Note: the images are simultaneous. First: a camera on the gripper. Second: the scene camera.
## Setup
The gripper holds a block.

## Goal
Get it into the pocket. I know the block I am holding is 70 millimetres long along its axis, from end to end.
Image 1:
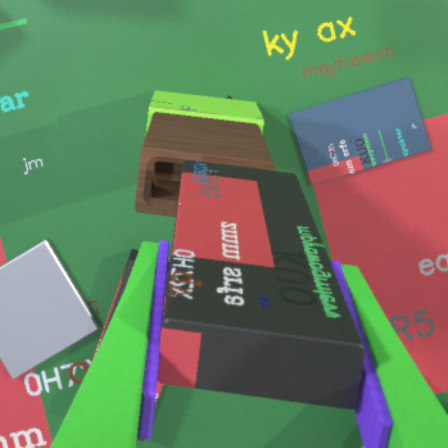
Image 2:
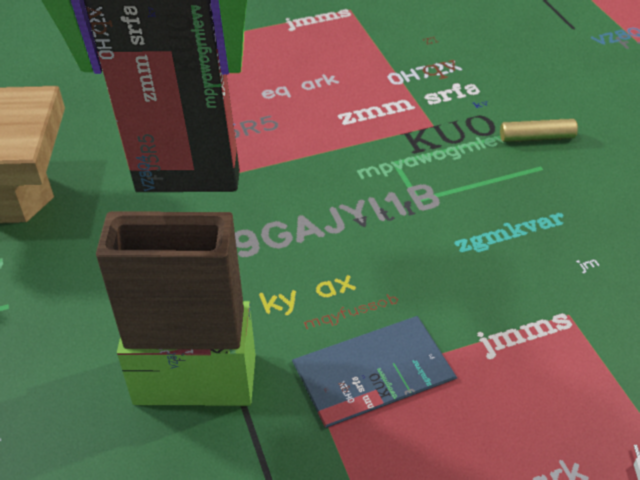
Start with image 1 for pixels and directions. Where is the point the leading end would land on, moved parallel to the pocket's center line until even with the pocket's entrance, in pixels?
[234, 166]

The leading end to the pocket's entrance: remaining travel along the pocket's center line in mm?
15 mm

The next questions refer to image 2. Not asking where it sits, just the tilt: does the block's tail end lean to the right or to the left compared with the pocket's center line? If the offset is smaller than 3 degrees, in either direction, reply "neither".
neither

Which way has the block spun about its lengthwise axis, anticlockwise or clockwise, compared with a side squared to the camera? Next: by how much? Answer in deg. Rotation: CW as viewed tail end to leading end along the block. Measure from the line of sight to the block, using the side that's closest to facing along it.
Clockwise, 15 degrees

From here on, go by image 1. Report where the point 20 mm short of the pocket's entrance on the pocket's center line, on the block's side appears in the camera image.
[205, 215]

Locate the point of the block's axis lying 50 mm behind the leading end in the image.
[250, 290]

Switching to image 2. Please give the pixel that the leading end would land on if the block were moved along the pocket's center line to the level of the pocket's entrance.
[194, 216]

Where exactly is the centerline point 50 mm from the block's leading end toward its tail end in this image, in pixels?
[159, 40]

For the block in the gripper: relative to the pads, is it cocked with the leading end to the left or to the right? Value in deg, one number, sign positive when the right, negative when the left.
+1

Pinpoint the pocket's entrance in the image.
[165, 232]

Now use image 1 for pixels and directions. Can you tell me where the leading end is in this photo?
[237, 185]

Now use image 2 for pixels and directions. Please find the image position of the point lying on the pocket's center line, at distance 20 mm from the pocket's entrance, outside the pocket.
[155, 184]

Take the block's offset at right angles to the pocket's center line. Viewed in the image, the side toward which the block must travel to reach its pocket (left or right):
Left

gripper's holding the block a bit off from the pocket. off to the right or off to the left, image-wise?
to the right

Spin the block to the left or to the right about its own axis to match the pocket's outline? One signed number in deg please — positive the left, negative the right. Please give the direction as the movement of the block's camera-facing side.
0

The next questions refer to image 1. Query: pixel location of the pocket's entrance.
[204, 187]

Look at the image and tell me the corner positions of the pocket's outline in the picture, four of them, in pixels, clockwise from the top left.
[153, 162], [260, 175], [255, 213], [149, 200]

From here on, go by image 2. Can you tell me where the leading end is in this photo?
[188, 180]

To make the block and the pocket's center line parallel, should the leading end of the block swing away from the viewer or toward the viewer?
Toward

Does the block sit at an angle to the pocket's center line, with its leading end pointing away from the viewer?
Yes

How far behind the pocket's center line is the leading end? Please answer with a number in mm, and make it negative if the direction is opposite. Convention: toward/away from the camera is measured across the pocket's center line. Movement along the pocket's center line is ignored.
+5

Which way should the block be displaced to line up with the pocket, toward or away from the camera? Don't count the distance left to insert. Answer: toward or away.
toward

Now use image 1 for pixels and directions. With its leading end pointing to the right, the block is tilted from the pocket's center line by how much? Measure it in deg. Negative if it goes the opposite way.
+1

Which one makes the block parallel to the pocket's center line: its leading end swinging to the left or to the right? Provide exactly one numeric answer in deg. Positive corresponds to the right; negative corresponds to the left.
-1
